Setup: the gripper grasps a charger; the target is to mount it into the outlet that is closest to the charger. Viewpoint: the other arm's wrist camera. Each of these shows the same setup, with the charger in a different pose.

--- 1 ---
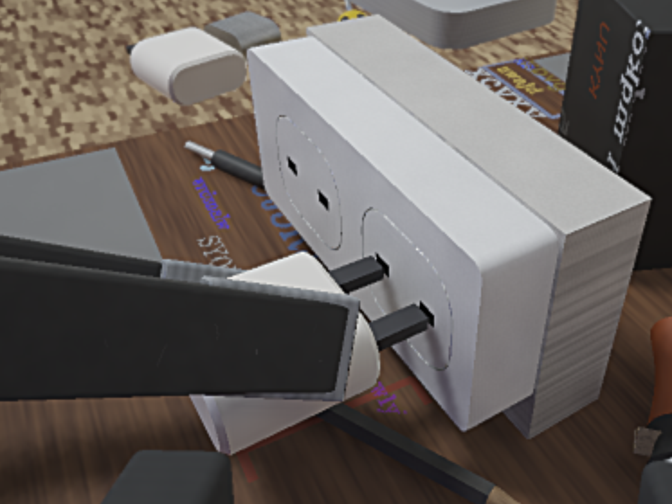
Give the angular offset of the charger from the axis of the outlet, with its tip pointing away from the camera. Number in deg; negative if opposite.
0
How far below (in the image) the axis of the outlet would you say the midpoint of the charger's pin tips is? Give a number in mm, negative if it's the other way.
0
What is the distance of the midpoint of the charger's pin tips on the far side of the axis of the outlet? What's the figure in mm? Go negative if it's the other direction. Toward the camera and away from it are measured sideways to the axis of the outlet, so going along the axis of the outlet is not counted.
0
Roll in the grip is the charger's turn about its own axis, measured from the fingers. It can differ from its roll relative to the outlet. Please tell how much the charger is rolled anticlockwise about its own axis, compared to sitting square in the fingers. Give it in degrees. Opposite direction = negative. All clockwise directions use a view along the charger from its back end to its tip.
-31
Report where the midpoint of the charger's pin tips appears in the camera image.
(399, 290)
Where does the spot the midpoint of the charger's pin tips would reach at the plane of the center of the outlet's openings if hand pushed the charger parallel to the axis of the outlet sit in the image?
(403, 288)
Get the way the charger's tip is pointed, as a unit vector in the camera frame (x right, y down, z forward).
[0.81, -0.31, 0.49]

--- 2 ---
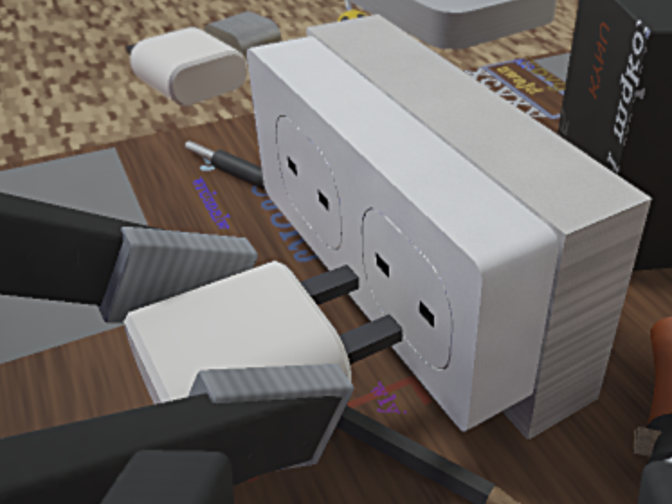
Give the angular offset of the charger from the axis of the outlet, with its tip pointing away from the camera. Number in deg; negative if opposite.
0
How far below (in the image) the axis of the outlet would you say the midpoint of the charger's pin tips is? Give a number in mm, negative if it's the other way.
0
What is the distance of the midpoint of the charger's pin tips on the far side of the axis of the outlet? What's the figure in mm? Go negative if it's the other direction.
0
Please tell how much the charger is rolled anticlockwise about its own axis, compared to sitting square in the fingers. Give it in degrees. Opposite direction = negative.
0
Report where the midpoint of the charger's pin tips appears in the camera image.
(375, 300)
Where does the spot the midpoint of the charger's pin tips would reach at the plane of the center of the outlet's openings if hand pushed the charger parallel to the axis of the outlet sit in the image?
(403, 288)
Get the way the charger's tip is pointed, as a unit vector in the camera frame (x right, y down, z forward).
[0.81, -0.31, 0.50]
